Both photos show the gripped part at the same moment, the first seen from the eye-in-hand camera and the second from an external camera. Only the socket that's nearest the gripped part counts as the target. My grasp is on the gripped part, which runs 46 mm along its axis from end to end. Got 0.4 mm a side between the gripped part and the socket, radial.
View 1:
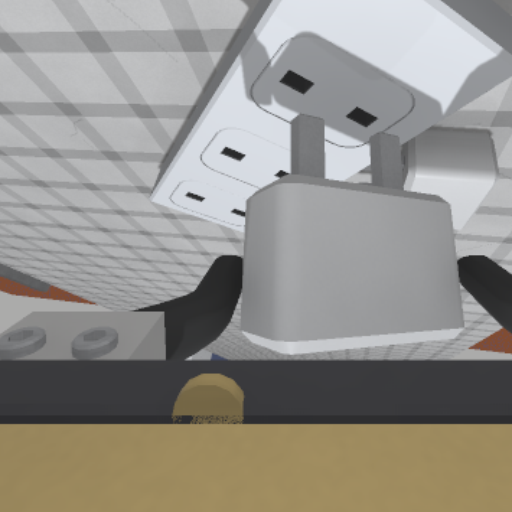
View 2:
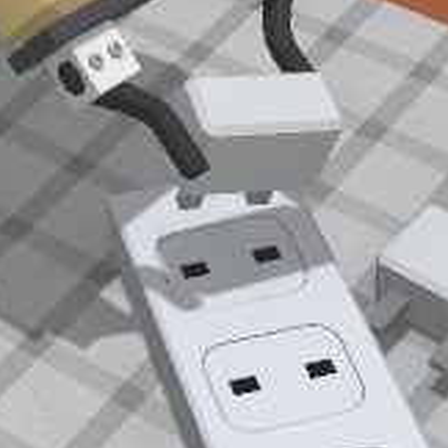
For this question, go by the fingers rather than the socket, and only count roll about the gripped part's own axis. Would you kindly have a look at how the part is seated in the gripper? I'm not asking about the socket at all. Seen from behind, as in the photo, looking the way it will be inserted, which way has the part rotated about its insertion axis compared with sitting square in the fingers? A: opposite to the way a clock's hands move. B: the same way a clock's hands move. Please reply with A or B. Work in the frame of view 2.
B
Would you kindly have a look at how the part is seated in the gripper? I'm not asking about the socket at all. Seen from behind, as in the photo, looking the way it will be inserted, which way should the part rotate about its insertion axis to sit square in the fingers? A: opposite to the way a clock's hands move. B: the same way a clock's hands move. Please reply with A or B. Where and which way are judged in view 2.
A
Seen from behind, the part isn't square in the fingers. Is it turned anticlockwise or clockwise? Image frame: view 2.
clockwise
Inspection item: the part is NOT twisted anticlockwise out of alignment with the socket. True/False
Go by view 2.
False
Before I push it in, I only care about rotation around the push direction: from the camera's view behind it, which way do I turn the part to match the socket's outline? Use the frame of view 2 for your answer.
Clockwise
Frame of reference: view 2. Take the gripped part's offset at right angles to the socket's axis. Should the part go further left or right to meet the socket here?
right
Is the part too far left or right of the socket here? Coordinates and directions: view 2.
left
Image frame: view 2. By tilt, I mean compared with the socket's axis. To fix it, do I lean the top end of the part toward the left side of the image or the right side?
Left side
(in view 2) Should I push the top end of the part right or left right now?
Left
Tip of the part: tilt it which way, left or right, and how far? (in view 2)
16° to the right
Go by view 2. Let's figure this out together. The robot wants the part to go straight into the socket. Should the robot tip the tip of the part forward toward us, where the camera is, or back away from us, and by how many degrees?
Forward toward us, 5 degrees.
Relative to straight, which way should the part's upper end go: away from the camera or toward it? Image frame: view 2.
Its upper end should go away from the camera.
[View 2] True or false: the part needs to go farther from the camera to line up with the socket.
False
